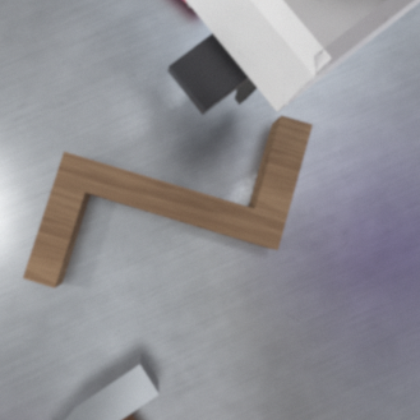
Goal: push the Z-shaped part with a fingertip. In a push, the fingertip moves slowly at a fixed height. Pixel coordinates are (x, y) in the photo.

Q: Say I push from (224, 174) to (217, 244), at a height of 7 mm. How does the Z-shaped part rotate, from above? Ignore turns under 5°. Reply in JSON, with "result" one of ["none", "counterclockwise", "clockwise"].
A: {"result": "clockwise"}
